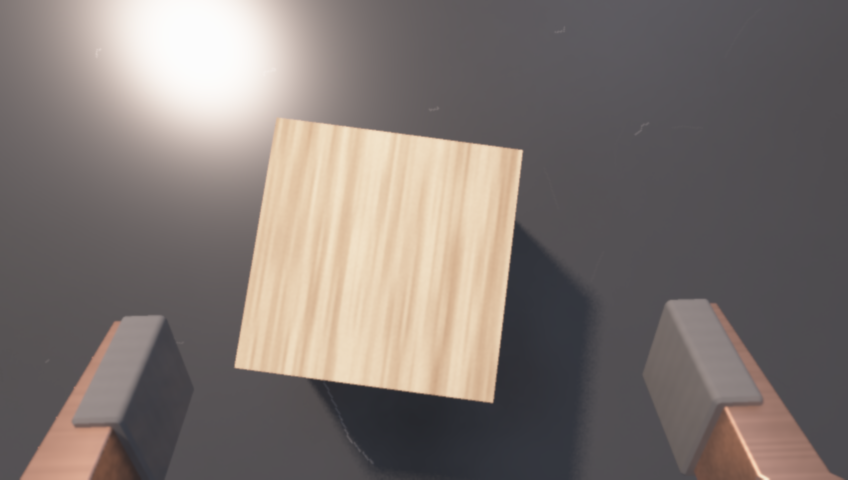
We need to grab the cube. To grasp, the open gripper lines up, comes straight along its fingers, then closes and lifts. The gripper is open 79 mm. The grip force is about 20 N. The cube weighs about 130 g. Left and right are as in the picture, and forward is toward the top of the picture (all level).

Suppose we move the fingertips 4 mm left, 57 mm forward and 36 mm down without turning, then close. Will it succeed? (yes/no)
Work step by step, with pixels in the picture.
Open fingertips: (234, 99) and (567, 91)
Their height above the table: 65 mm
Way in: clear.
The fingers overlap it by 1 mm from their tips.
They meet a corner or a slope.
That's too steep for friction to hold.
Answer: no

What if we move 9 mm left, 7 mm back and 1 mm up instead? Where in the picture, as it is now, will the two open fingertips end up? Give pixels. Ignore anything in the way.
(120, 399) and (600, 384)

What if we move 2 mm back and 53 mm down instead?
(262, 346) and (573, 337)

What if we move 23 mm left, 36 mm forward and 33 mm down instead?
(142, 181) and (488, 172)

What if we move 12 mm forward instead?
(187, 283) and (651, 269)
